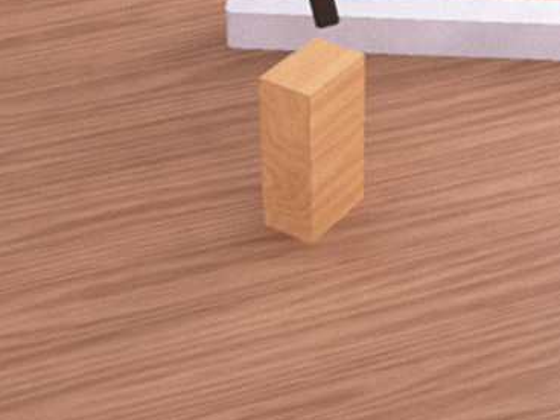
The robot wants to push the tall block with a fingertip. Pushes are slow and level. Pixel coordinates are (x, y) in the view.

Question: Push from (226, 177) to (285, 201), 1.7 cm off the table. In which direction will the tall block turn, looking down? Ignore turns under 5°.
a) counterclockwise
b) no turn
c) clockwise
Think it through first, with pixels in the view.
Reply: In the view, it goes mostly right.
The center of mass is at (313, 140). Projected to the push's height, it's at (313, 182).
The push's line passes below the center of mass.
Pushing right, below the center of mass, turns it counterclockwise.
Answer: a
